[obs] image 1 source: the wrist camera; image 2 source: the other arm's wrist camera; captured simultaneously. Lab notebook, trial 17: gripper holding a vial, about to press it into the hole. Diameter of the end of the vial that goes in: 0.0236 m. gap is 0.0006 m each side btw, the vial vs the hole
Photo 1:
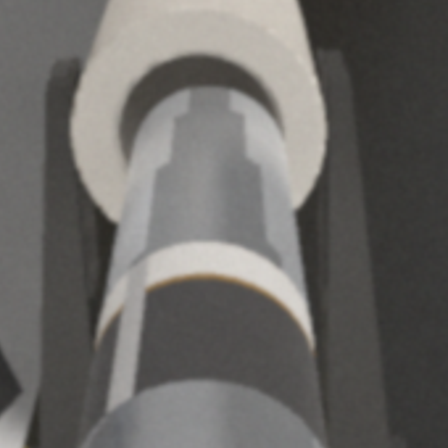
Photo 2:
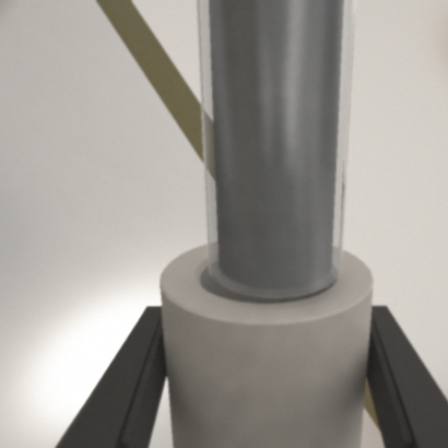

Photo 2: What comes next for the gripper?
Shift the vial 2 mm left and 4 mm away from the camera. Then guide it straight in.
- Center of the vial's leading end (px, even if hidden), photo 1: [209, 160]
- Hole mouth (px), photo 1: [198, 135]
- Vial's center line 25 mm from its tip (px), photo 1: [208, 216]
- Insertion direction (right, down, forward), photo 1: [-0.02, -0.45, 0.89]
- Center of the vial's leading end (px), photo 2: [275, 272]
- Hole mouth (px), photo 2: [266, 271]
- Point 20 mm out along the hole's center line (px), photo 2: [266, 164]
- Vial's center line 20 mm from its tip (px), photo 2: [275, 161]
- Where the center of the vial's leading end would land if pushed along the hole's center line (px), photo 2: [275, 279]
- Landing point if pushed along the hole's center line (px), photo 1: [209, 157]

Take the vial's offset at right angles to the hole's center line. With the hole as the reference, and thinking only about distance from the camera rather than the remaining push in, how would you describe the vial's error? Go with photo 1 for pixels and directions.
Further from the camera than the target

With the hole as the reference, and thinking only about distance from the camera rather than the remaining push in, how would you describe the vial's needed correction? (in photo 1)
Closer to the camera
